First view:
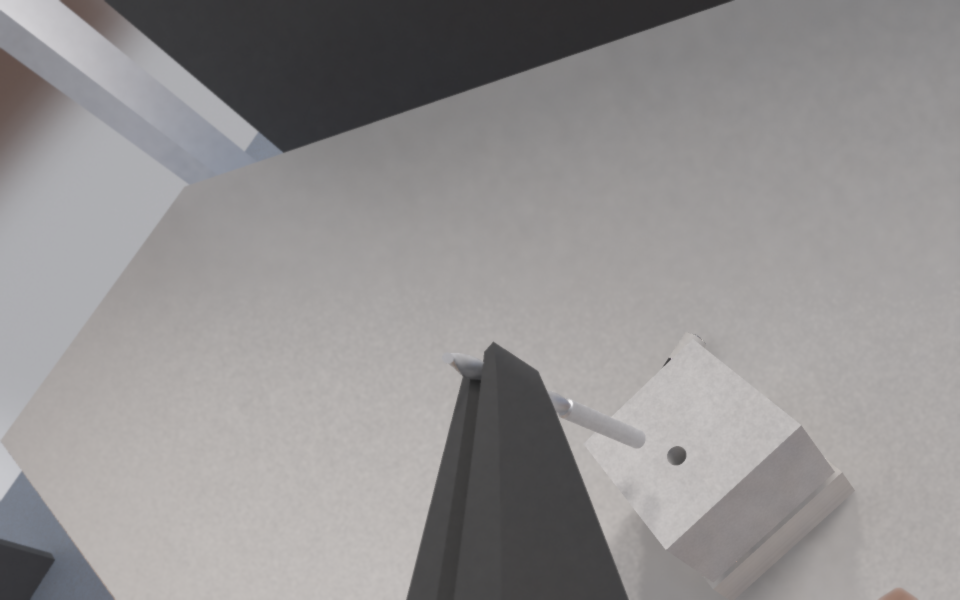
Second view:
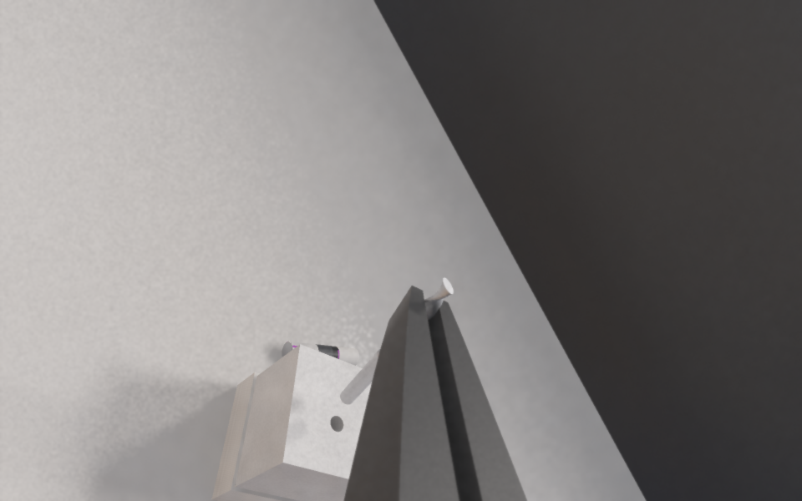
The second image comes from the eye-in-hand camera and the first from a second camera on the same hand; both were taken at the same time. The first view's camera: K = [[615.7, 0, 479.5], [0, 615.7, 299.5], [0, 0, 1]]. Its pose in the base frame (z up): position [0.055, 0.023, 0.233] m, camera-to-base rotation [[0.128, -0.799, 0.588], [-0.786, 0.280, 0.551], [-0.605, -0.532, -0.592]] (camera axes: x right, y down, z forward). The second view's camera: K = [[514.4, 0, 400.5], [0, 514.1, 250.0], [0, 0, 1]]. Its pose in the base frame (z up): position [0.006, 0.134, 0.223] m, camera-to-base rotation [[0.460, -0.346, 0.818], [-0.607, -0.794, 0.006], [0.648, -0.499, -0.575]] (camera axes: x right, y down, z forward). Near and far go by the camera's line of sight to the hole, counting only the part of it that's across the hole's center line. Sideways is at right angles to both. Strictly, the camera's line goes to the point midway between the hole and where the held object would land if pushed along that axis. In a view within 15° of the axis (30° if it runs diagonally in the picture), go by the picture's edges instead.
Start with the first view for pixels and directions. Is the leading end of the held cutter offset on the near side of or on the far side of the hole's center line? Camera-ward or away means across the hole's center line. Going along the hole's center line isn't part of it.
far side
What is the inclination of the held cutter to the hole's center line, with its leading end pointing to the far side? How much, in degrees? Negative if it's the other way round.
-4
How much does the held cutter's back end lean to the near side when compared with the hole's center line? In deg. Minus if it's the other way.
-4
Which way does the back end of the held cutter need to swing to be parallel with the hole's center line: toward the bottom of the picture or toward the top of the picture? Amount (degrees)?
up, 12°
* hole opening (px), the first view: (676, 455)
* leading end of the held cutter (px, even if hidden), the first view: (639, 439)
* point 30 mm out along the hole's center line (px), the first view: (633, 415)
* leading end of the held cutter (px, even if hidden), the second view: (346, 398)
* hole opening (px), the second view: (336, 423)
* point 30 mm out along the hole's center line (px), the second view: (384, 398)
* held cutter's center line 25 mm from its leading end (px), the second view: (374, 367)
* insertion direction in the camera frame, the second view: [-0.65, 0.50, 0.58]
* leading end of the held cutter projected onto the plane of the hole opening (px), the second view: (328, 408)
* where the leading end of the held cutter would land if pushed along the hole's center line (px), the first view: (656, 454)
